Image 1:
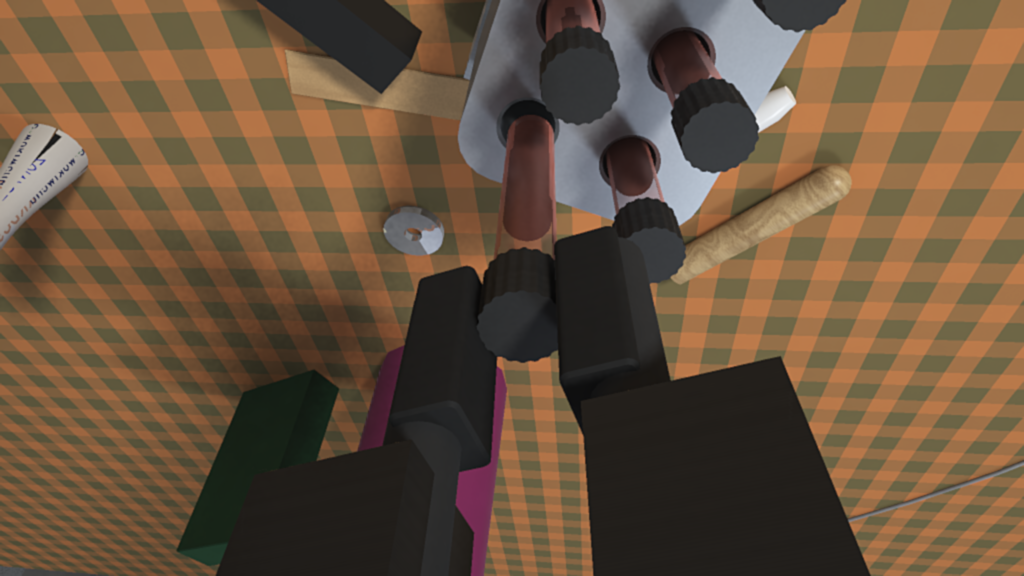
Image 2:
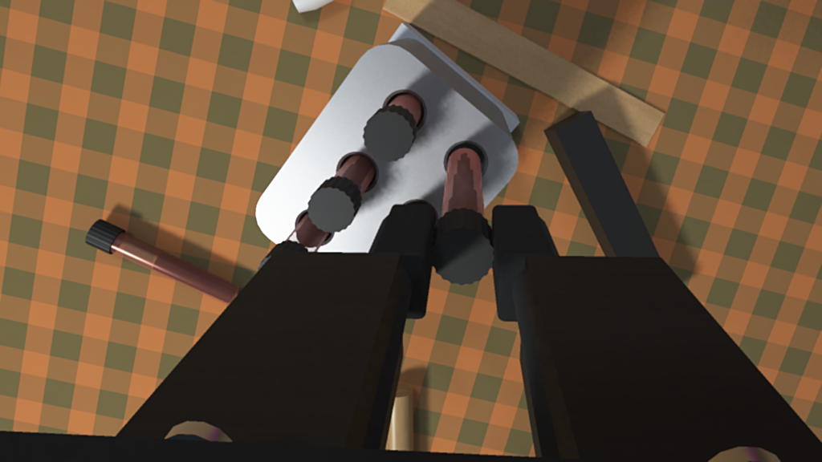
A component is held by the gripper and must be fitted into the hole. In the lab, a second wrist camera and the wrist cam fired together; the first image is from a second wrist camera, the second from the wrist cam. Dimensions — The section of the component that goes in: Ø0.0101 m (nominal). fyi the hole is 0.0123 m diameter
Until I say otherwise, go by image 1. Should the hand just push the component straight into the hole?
Yes. It's lined up and straight, so guide it straight in.
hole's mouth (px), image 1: (527, 128)
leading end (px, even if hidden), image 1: (530, 135)
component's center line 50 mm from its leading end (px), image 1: (525, 257)
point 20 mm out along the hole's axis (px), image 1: (526, 169)
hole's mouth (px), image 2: (465, 162)
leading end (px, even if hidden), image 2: (464, 163)
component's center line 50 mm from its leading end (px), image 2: (462, 222)
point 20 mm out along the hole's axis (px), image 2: (465, 179)
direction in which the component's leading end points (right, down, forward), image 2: [0.09, -0.39, 0.92]
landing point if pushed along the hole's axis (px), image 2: (464, 160)
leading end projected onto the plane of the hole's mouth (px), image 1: (530, 129)
